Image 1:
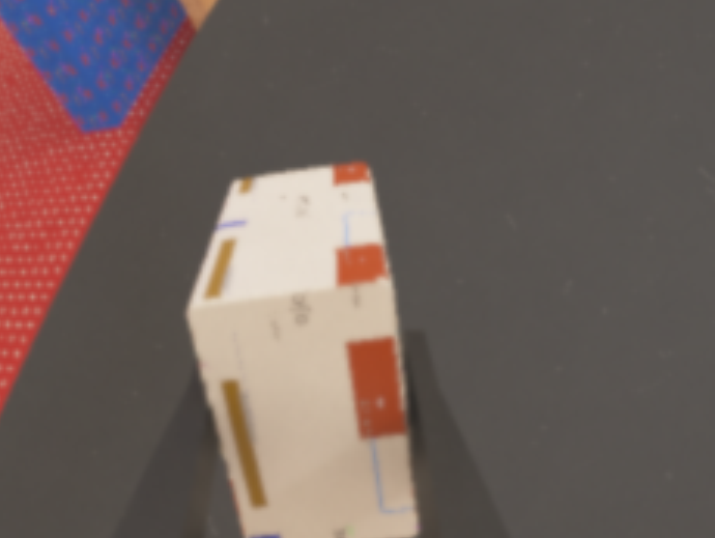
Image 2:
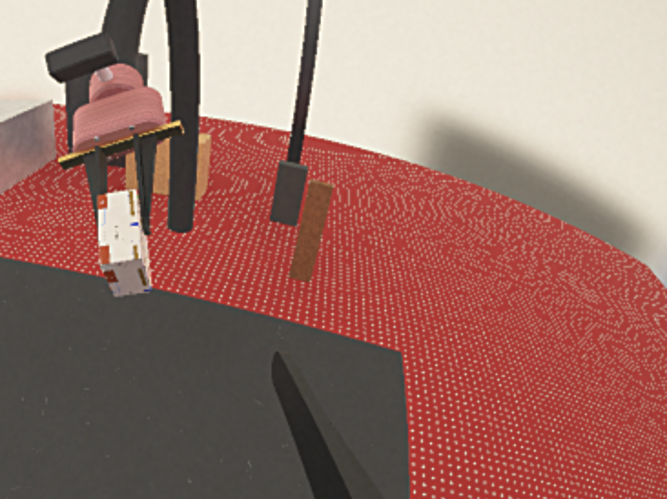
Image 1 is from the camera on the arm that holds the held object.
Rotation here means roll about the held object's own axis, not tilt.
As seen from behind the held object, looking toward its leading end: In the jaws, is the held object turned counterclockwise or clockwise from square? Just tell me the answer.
counterclockwise

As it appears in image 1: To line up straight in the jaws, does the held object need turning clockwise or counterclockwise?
clockwise

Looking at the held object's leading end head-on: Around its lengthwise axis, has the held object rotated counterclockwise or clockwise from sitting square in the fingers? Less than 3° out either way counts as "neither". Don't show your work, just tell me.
clockwise
